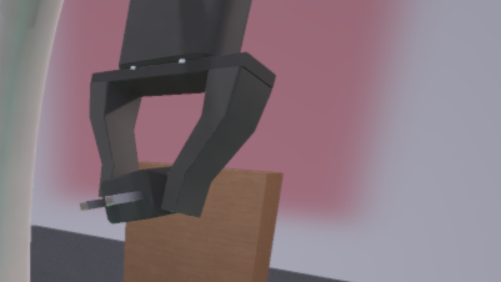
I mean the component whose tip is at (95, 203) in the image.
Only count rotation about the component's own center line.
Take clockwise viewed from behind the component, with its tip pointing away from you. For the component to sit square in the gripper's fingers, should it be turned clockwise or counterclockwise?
Counterclockwise
